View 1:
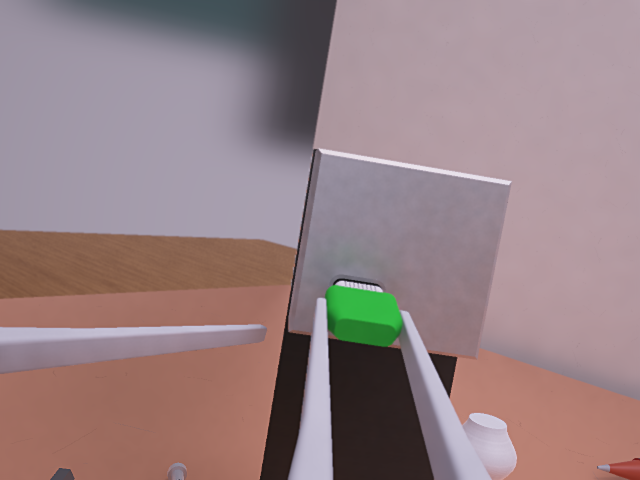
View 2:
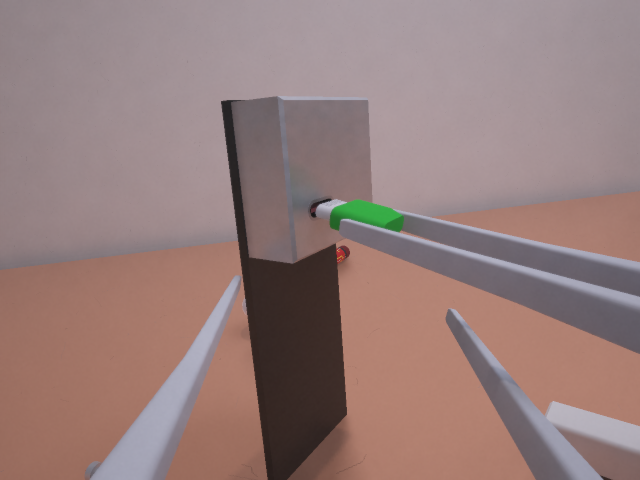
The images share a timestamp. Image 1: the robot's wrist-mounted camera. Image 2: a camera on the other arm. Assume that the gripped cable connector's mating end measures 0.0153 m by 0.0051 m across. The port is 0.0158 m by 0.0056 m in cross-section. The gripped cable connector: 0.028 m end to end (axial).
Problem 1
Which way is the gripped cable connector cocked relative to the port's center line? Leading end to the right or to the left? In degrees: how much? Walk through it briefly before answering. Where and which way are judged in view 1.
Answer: Leading end at (358, 291)
20 mm back along its center line: (362, 318)
If it were straight, that would be at (366, 305)
The difference has a component of 3.2 px to the left
At about 3.6 px/mm, that's 3.2 / 3.6 = 0.9 mm
Its rear end leans asin(0.9 / 20) = 3° that way, so its leading end points to the right
Final answer: right, 3°
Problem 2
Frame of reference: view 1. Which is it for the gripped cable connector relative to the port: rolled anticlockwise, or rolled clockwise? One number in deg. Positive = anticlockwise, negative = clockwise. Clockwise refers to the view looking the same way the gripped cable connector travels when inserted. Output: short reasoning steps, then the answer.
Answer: Across its leading end, its midline runs from (334, 287) to (382, 294)
Matched to the port, that would run from (334, 287) to (382, 294)
So it's rolled about 0°
Final answer: 0
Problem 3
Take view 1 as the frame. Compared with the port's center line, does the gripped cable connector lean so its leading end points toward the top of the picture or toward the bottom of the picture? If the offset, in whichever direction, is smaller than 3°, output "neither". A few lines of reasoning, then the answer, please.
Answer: Leading end at (358, 291)
20 mm back along its center line: (362, 318)
If it were straight, that would be at (366, 305)
The difference has a component of 13.8 px toward the bottom of the picture
At about 3.56 px/mm, that's 13.8 / 3.56 = 3.9 mm
Its rear end leans asin(3.9 / 20) = 11° that way, so its leading end points toward the top of the picture
Final answer: up
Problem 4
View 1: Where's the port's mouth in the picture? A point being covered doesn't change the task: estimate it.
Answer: (357, 289)
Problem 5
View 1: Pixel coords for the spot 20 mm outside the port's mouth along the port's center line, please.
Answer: (365, 303)
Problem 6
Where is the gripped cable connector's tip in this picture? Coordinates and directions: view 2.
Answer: (326, 208)
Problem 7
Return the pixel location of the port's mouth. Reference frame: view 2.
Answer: (321, 207)
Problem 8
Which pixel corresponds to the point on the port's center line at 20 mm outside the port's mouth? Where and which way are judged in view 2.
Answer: (367, 210)
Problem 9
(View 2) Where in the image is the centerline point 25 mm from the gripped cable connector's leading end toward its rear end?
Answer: (384, 225)
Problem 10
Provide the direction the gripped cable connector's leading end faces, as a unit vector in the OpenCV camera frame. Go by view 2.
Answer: [-0.81, -0.28, 0.51]
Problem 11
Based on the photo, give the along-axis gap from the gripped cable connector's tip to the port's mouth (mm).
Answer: 2.2 mm
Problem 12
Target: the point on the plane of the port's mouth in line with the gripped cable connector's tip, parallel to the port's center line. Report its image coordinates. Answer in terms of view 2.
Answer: (322, 207)
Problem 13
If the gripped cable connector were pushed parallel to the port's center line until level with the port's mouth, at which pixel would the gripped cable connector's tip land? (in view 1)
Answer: (357, 289)
